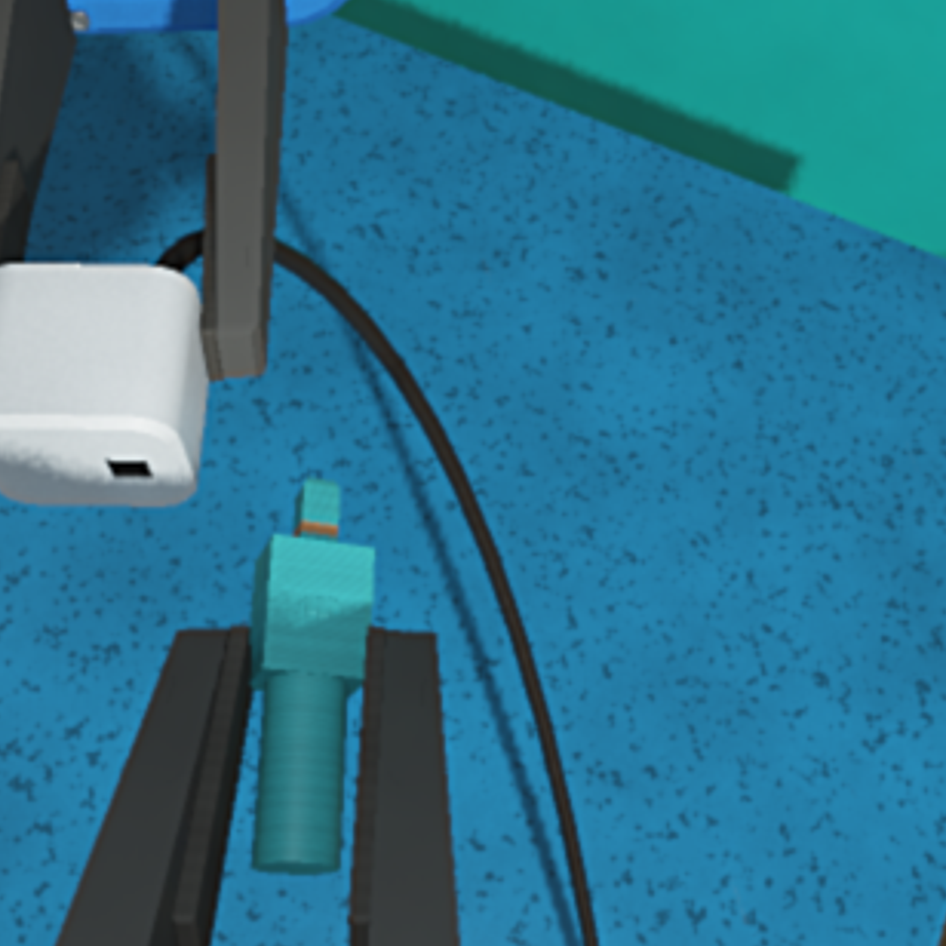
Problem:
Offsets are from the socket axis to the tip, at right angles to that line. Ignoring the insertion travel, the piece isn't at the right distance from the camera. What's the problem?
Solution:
It's too close to the camera.
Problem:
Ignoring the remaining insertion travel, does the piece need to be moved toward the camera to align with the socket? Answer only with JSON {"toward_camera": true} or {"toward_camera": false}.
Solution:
{"toward_camera": false}
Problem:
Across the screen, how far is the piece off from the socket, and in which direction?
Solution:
24.9 mm to the right
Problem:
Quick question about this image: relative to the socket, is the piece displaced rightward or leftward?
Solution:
It's displaced rightward.
